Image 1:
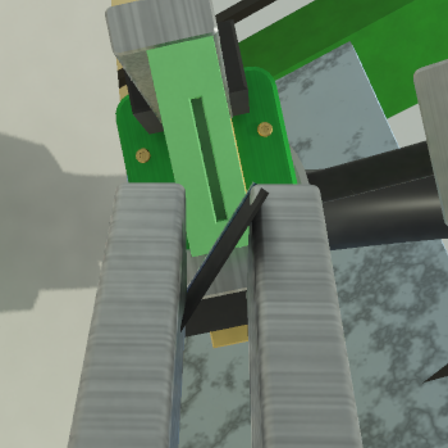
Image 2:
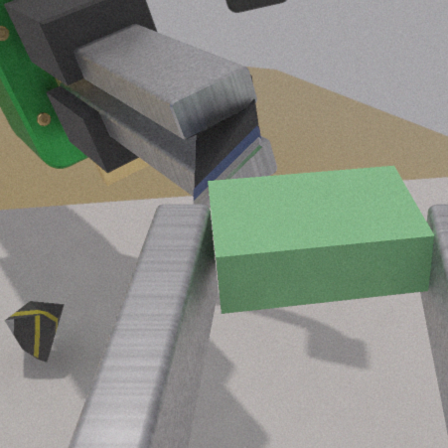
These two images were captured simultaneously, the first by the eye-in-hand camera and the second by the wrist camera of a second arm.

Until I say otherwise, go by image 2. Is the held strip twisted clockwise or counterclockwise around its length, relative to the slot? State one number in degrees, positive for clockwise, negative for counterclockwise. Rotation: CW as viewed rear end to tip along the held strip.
44
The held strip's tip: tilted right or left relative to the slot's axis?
Left
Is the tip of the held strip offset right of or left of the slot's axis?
Left
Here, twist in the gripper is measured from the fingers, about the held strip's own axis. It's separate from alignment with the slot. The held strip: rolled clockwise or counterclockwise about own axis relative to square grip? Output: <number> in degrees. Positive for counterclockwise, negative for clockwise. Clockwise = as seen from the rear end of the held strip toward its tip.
-32
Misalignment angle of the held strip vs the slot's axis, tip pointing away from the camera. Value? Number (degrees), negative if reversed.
1
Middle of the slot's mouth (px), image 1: (208, 160)
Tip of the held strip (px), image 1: (221, 236)
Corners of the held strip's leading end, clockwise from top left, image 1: (252, 182), (256, 184), (190, 289), (186, 286)
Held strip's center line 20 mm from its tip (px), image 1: (221, 246)
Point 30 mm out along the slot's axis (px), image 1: (205, 170)
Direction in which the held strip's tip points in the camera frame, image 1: [0.01, -0.09, 1.00]
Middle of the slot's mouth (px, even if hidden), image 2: (291, 196)
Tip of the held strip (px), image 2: (226, 179)
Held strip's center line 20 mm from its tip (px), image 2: (225, 140)
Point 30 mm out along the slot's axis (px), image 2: (274, 139)
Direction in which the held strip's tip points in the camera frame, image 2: [0.13, 0.57, -0.81]
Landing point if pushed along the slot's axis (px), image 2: (230, 203)
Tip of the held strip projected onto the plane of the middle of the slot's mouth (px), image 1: (221, 228)
